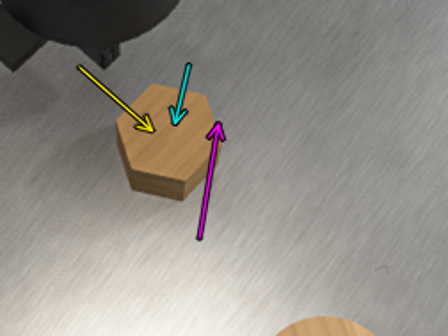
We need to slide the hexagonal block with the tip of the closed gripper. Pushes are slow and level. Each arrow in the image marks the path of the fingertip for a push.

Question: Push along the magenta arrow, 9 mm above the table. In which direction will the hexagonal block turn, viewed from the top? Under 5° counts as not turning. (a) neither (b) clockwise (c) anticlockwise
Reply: c
